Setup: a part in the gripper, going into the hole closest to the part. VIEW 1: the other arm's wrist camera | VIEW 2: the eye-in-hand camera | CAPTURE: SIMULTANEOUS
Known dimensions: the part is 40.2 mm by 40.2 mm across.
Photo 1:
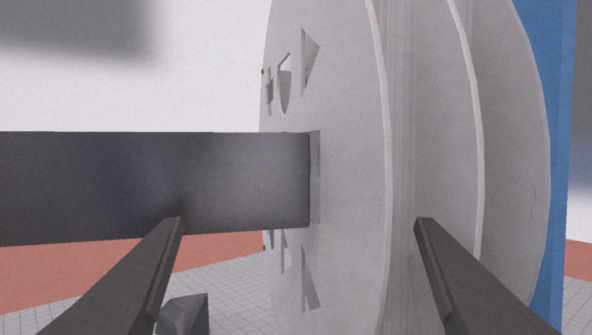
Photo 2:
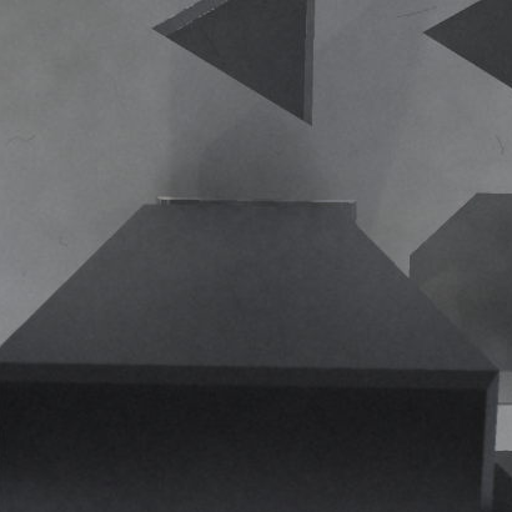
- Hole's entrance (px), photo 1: (306, 175)
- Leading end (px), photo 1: (299, 176)
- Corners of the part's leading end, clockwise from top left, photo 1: (290, 137), (310, 135), (310, 223), (290, 208)
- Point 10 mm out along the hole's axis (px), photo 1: (286, 175)
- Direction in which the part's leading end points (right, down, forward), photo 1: [0.97, -0.02, 0.24]
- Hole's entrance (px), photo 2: (254, 296)
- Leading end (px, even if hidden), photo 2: (240, 300)
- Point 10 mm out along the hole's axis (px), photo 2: (255, 305)
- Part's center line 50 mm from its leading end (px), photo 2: (239, 357)
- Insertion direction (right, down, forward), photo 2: [0.01, -0.16, 0.99]
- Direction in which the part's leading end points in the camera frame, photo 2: [0.00, -0.16, 0.99]
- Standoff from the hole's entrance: 0.47 cm
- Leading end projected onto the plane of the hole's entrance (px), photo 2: (240, 296)
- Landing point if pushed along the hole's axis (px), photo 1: (308, 175)
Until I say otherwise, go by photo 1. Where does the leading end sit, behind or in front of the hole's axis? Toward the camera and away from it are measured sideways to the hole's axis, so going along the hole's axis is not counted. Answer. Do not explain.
In front
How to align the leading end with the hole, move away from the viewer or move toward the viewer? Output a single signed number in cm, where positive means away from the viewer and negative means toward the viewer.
0.31
